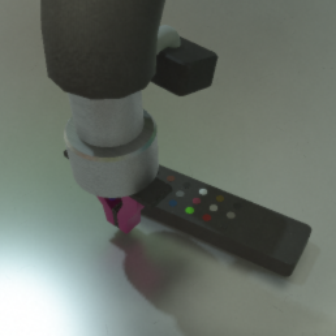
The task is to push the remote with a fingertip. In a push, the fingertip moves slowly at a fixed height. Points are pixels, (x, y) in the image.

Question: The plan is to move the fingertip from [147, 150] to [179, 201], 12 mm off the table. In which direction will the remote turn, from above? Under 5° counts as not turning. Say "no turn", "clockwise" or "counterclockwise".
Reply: counterclockwise

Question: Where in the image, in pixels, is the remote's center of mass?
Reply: [208, 213]

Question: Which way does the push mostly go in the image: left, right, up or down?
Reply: down
